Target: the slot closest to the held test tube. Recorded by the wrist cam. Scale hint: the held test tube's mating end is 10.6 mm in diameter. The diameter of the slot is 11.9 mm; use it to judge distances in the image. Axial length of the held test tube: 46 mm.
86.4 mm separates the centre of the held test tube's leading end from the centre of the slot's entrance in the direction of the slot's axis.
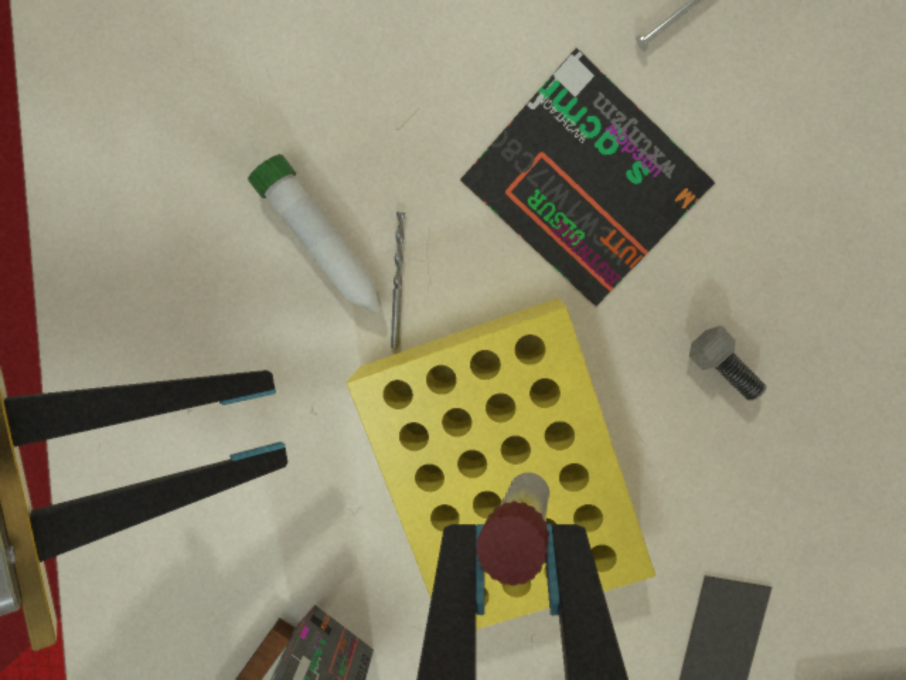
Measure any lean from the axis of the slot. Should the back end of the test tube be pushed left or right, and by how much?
Right, 6.9°

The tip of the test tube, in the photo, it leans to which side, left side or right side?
right

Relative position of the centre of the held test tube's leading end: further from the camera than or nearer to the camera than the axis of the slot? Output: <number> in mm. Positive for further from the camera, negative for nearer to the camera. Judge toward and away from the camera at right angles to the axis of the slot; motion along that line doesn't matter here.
-1.4

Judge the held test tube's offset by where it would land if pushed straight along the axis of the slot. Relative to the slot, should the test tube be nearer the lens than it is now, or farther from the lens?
Farther

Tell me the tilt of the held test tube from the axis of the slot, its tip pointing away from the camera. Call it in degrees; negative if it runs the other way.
10.2

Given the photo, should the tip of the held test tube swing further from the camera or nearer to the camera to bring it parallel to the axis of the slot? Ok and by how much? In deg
Nearer, 10.2°
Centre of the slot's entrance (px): [500, 407]
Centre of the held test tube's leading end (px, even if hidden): [529, 492]
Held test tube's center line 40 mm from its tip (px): [513, 540]
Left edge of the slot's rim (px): [485, 409]
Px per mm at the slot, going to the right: 2.6
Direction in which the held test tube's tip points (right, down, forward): [0.19, -0.01, 0.98]
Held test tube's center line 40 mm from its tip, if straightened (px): [542, 573]
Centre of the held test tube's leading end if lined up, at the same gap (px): [508, 499]
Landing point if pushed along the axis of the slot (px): [514, 402]
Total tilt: 12.3°
